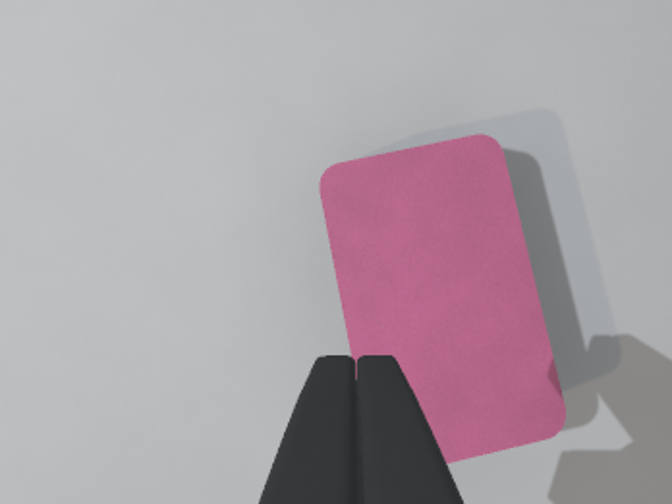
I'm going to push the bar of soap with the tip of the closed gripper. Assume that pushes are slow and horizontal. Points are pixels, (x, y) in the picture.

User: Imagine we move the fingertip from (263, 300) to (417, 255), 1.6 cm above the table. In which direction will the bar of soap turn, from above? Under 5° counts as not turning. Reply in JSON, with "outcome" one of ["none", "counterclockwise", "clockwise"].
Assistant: {"outcome": "clockwise"}
